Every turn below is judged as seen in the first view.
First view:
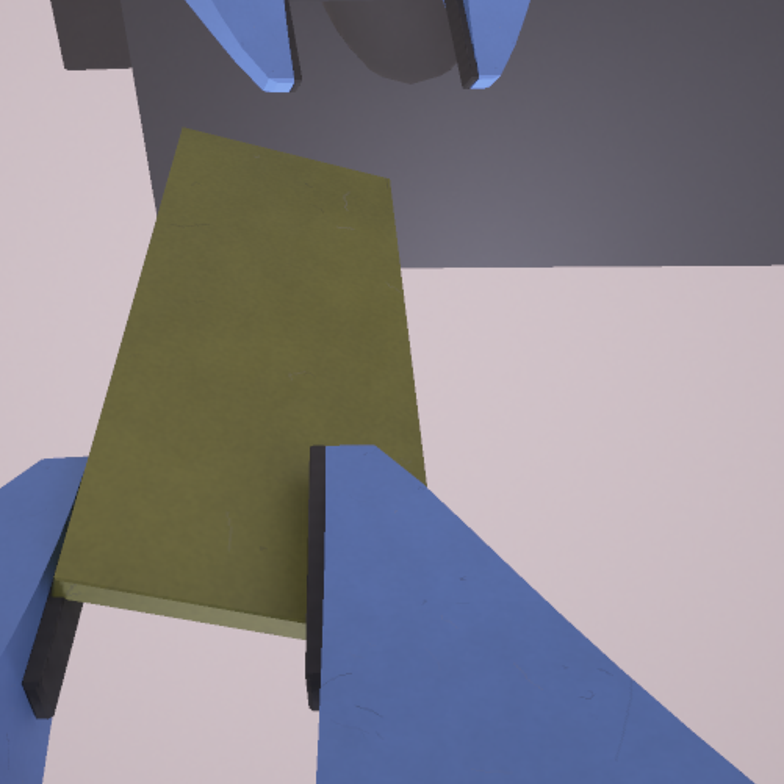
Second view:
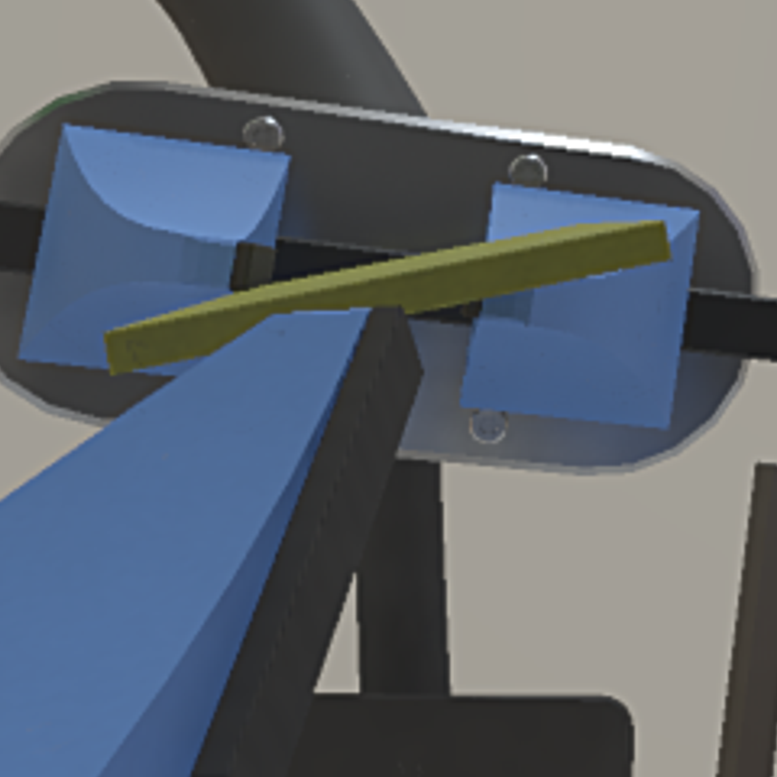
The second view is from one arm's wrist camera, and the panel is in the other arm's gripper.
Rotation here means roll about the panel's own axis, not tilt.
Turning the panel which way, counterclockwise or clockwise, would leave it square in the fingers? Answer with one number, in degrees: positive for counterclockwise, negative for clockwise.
19

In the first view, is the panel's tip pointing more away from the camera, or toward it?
Away

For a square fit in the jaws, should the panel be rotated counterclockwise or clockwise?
Counterclockwise
